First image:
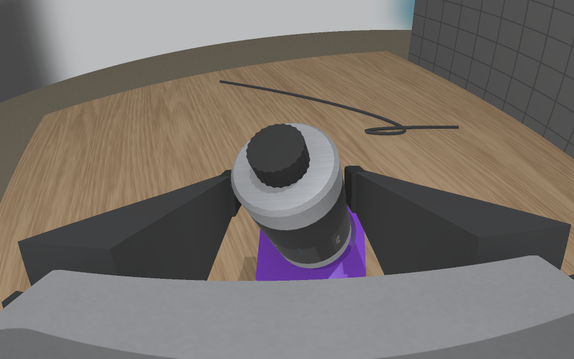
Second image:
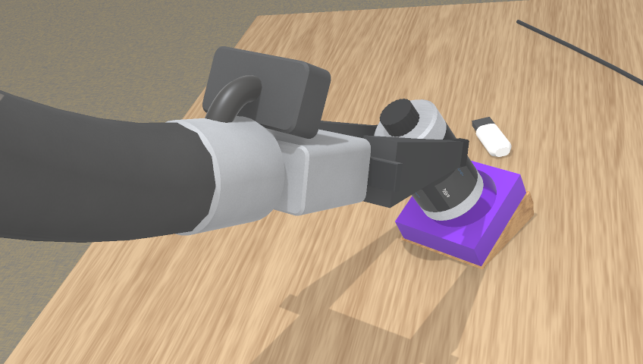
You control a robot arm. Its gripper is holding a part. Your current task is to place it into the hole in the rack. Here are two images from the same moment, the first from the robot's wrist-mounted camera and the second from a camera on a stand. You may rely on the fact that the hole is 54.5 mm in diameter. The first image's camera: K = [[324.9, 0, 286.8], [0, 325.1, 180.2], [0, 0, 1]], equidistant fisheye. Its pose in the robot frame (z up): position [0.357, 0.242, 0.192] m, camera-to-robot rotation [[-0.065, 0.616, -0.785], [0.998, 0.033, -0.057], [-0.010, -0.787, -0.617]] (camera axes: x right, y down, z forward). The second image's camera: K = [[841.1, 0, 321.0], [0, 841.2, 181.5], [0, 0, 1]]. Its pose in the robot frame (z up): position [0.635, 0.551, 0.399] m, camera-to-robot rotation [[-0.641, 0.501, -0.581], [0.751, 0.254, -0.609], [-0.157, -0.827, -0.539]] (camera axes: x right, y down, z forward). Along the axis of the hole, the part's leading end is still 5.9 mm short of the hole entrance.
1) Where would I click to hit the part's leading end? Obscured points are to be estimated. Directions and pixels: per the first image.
(313, 232)
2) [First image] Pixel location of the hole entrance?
(315, 230)
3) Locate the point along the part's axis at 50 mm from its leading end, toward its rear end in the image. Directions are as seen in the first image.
(296, 195)
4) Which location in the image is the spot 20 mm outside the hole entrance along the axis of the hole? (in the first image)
(317, 217)
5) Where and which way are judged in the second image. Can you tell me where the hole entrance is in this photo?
(460, 197)
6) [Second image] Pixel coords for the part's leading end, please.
(453, 195)
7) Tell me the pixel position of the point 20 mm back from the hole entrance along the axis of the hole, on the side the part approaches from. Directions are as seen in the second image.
(453, 180)
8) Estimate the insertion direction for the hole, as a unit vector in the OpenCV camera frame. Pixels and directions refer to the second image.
[0.37, 0.61, 0.71]
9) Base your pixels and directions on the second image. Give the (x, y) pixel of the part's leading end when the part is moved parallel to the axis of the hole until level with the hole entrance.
(455, 200)
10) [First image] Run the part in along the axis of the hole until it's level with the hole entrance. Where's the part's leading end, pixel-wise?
(312, 235)
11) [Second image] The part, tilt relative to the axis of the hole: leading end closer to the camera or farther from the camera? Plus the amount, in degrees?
Closer, 8°
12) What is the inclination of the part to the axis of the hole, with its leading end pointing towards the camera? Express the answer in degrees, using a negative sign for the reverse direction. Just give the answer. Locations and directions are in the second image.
8
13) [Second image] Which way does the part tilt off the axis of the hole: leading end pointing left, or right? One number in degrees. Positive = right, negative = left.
9
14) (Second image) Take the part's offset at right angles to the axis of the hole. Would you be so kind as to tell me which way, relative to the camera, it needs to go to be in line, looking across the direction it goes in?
Away from the camera
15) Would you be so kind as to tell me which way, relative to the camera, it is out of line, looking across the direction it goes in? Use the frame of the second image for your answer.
Toward the camera
